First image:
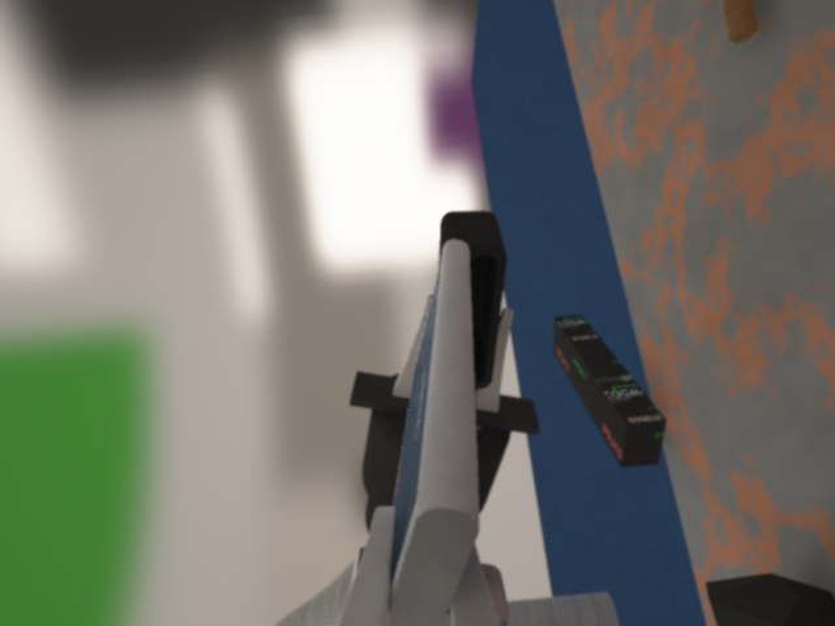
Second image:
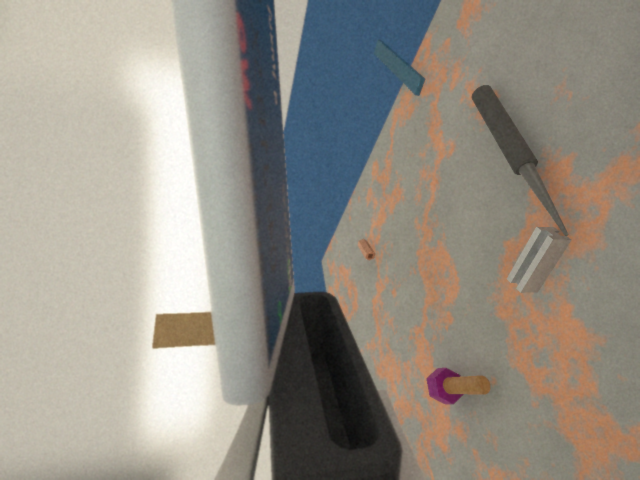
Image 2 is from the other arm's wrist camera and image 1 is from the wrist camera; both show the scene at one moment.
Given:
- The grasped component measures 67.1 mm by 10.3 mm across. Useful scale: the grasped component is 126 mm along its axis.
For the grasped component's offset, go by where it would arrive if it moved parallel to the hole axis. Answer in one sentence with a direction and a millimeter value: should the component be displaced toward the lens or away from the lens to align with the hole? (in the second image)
It should be displaced 6 mm toward the lens.

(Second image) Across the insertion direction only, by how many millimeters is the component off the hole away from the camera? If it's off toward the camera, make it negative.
+6 mm

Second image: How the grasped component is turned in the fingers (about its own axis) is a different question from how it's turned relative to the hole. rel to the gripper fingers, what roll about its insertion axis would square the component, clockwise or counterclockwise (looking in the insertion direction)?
counterclockwise

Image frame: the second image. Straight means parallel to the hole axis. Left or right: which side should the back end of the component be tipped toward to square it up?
Right

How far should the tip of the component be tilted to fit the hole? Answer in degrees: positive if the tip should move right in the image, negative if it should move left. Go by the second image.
-3°

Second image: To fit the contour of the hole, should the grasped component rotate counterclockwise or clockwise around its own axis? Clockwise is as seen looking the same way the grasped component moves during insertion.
counterclockwise

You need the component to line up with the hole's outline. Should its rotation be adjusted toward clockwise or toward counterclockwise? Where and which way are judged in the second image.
It should be adjusted toward counterclockwise.

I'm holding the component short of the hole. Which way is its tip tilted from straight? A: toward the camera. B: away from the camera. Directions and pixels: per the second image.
A

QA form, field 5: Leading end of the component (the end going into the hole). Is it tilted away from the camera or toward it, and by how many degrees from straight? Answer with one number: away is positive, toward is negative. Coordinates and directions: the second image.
-5°

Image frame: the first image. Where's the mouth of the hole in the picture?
(478, 325)

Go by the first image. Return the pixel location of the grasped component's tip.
(440, 313)

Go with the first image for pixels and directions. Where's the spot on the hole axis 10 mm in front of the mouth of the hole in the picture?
(479, 338)

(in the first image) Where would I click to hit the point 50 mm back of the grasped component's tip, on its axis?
(433, 384)

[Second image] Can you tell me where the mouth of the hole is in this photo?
(328, 348)

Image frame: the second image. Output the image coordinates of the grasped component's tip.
(268, 329)

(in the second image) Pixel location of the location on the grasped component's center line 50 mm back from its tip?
(253, 158)

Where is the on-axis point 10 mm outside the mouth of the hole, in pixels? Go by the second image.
(328, 318)

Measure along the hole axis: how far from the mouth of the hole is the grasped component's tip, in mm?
3 mm

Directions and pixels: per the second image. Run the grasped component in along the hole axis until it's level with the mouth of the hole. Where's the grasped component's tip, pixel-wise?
(268, 338)

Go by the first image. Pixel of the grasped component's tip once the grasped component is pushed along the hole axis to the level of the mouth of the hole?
(440, 309)

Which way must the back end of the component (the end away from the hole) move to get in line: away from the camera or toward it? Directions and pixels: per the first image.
Away from the camera

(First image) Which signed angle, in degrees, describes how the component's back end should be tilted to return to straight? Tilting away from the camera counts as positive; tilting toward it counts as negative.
+6°

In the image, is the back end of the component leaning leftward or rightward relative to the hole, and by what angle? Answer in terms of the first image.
Leftward, 2°

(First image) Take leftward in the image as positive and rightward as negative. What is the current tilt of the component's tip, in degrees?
-2°
